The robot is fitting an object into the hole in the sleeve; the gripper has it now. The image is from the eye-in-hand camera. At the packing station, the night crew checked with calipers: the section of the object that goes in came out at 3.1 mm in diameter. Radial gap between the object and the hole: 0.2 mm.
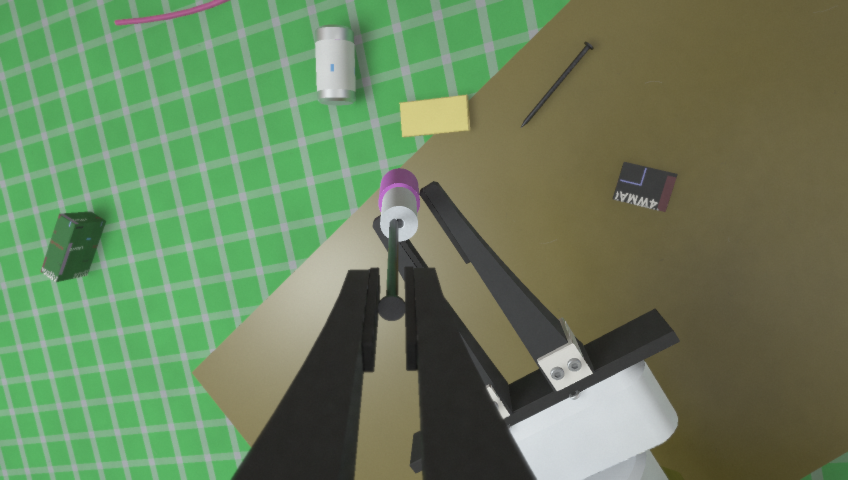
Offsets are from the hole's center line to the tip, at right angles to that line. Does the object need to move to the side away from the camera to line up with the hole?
Yes

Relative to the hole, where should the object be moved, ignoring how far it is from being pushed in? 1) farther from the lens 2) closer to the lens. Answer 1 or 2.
1

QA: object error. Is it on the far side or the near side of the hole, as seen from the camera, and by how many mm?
Near side, 2.0 mm

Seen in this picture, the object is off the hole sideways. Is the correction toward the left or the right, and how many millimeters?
Toward the right, 1.8 mm

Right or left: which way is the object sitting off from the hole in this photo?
left
